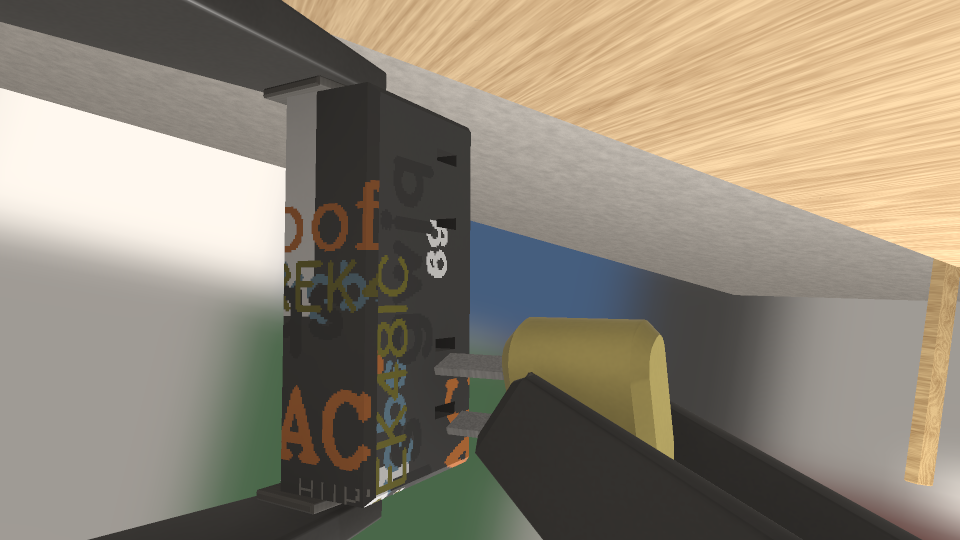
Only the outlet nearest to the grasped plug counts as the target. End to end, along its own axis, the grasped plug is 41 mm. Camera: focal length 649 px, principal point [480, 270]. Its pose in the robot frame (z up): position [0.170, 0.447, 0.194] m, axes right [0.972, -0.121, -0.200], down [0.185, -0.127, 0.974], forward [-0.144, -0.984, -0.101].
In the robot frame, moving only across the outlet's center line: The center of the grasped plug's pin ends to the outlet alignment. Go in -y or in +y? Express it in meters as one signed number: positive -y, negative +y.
-0.0005

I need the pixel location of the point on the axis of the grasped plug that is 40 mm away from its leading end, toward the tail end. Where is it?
[655, 412]

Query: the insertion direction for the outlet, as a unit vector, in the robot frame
[-0.92, -0.37, 0.14]

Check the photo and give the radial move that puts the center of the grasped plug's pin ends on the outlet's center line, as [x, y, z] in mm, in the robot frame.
[-0.7, 0.5, -3.0]

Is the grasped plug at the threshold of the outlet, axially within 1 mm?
yes

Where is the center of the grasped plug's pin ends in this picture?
[447, 393]

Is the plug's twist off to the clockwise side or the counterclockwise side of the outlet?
counterclockwise

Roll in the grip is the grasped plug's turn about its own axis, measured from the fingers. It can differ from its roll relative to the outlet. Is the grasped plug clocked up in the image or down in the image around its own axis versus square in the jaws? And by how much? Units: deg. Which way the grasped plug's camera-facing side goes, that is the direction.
down, 21.1 degrees

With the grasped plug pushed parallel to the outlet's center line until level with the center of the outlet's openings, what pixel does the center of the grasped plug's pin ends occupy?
[446, 393]

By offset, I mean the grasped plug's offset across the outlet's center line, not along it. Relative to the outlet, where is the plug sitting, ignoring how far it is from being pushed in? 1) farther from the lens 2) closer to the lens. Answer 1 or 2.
1

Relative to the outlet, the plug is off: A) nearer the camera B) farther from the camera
B

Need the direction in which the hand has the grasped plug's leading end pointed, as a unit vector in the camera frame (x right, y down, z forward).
[-0.88, 0.01, 0.48]

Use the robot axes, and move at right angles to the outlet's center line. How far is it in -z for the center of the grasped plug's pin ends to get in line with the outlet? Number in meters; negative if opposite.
0.0030

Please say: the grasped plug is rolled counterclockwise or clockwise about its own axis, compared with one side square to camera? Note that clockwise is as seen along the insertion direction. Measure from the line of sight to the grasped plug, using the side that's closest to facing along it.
counterclockwise

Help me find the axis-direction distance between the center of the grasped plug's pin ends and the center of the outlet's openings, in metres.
0.0003 m
